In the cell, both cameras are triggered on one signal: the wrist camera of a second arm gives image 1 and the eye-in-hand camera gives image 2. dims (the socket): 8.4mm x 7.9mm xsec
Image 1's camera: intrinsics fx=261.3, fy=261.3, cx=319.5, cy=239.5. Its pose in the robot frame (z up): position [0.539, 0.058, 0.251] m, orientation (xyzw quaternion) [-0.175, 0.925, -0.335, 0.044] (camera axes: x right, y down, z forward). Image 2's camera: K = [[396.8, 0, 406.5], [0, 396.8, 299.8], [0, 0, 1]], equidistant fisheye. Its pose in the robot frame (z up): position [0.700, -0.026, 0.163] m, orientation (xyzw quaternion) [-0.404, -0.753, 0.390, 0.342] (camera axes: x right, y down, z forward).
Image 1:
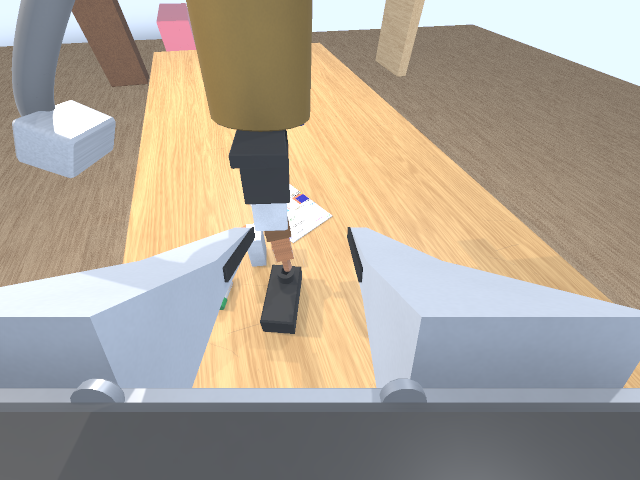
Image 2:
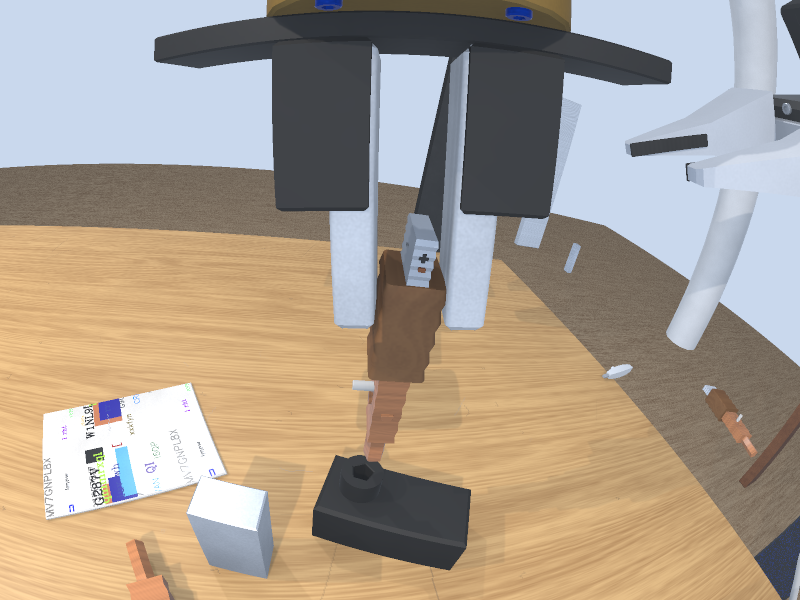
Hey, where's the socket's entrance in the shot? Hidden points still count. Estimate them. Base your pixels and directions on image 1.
(285, 271)
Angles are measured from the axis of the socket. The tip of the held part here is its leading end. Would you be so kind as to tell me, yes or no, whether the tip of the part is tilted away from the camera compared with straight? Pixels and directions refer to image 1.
No
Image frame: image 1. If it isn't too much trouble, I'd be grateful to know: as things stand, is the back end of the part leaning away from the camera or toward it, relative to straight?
Away
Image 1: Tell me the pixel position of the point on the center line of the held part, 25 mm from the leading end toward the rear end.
(283, 252)
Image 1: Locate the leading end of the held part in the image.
(287, 268)
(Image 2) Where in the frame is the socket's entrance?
(362, 471)
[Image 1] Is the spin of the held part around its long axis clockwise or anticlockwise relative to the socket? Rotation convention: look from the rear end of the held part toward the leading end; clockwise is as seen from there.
anticlockwise
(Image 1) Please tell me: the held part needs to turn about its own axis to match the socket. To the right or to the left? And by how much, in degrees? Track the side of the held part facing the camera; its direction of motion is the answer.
16° left
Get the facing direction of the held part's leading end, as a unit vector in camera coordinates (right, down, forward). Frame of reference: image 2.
[-0.18, 0.82, 0.54]
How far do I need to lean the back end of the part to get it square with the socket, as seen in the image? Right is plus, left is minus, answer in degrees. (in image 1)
5°
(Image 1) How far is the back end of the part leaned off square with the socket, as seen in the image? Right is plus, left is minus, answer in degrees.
-5°
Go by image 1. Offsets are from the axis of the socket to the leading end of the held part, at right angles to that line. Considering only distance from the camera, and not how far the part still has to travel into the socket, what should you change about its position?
Move it farther from the camera
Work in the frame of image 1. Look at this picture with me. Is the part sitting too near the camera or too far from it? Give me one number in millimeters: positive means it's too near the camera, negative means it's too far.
+3 mm
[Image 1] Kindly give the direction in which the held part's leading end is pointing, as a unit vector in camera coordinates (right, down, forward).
[0.05, 0.64, 0.76]
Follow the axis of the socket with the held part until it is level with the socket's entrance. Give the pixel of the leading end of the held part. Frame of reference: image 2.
(370, 467)
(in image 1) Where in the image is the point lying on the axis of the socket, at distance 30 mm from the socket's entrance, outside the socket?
(283, 252)
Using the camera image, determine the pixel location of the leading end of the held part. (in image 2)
(373, 454)
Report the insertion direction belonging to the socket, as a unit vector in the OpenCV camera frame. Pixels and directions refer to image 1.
[-0.04, 0.63, 0.77]
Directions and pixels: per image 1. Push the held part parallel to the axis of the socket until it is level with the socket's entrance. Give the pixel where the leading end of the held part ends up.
(288, 273)
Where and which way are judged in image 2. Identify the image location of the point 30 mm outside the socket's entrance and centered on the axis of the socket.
(373, 420)
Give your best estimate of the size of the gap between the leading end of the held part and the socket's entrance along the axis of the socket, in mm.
8
